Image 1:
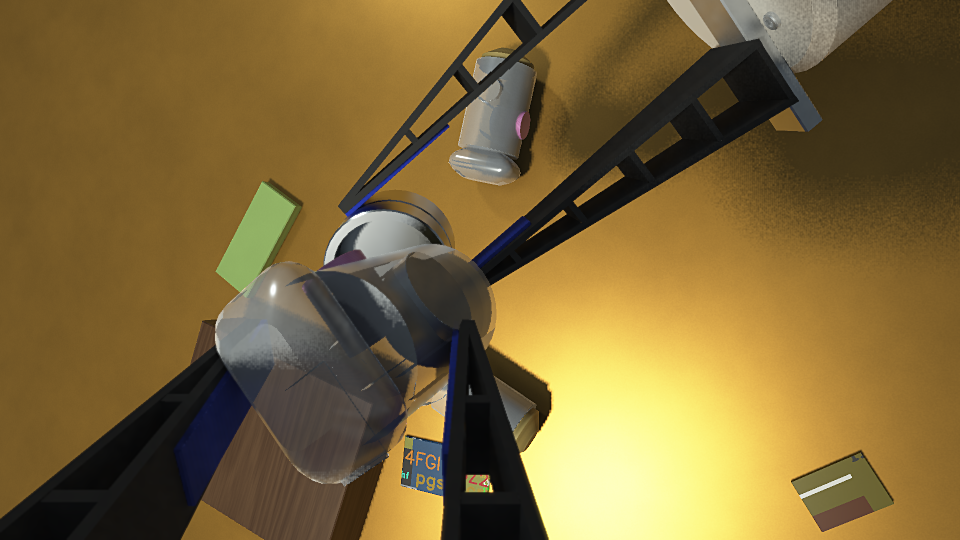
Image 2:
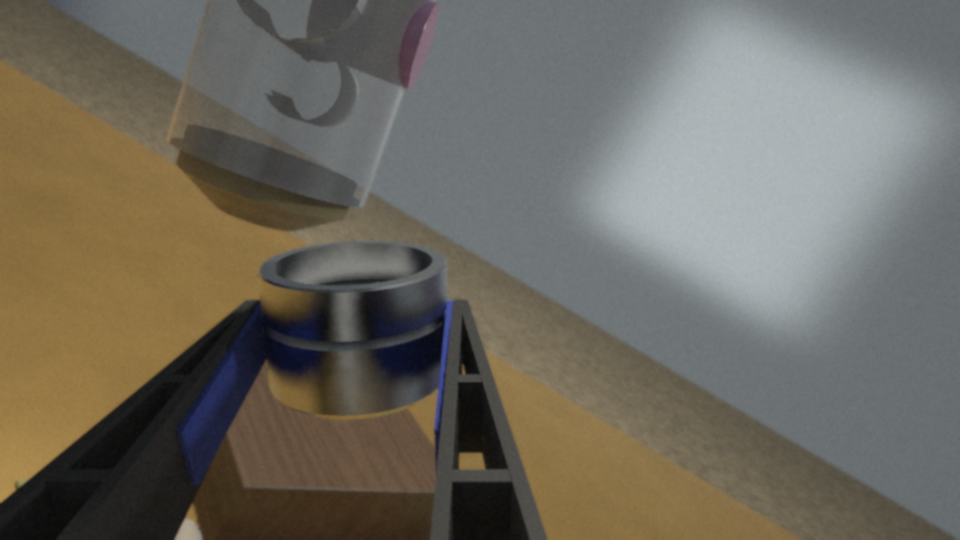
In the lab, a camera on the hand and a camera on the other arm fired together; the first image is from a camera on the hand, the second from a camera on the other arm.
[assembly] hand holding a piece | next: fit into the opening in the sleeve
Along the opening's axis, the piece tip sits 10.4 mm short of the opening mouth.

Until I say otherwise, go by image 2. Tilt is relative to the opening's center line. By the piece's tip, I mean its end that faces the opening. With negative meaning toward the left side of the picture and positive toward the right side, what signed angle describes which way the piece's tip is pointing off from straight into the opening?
-22°
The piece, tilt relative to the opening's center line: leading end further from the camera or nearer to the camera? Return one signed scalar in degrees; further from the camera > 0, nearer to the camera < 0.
-1
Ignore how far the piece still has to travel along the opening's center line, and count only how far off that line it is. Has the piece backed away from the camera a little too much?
No
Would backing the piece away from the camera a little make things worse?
No
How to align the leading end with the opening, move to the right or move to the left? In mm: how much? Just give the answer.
16 mm right
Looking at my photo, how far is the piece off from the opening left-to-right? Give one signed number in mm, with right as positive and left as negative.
-16 mm
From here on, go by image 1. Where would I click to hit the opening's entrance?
(387,271)
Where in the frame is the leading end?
(446,303)
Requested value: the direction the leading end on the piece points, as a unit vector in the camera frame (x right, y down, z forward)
[0.33, -0.15, 0.93]
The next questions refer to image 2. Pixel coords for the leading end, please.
(256,216)
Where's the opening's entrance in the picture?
(354,261)
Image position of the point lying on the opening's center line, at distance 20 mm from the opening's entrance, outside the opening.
(348,152)
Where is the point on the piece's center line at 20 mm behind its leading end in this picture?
(293,101)
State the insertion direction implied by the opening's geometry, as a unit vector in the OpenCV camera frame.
[0.00, 0.96, 0.28]
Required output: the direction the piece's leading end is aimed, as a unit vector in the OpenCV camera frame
[-0.35, 0.92, 0.14]
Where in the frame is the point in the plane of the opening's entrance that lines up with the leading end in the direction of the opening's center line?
(262,276)
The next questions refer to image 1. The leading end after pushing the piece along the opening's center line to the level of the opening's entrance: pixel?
(448,287)
